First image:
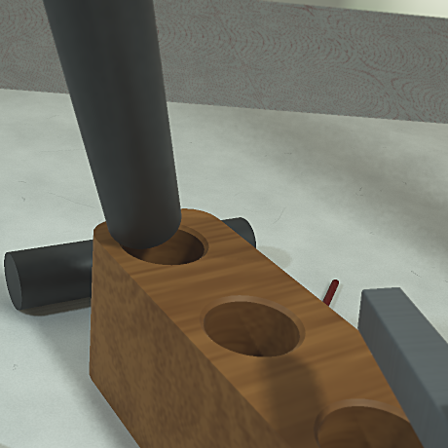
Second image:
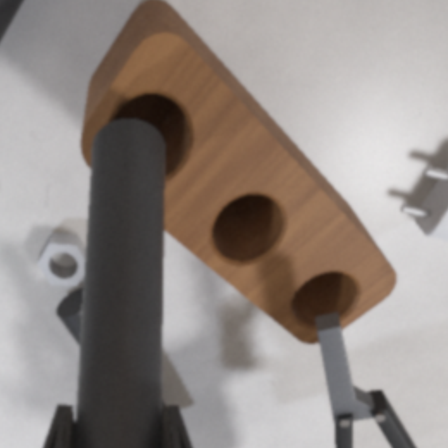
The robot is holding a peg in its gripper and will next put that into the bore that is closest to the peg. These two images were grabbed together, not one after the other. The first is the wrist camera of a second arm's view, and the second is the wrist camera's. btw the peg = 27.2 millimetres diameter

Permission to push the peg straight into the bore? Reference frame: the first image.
No. Swing the peg's rear end 11° right and 25° farther from the camera, pivoting on its tip. Shift the peg 8 mm right and 2 mm closer to the camera. Then slide it straight in.
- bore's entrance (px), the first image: (163, 241)
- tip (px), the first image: (144, 218)
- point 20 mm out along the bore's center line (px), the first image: (169, 190)
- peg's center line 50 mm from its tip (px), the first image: (120, 107)
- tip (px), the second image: (128, 150)
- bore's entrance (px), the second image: (149, 140)
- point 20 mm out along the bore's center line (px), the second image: (151, 161)
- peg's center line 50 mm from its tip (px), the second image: (124, 269)
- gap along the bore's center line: 7 mm
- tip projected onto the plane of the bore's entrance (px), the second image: (128, 143)
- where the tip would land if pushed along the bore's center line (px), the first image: (142, 237)
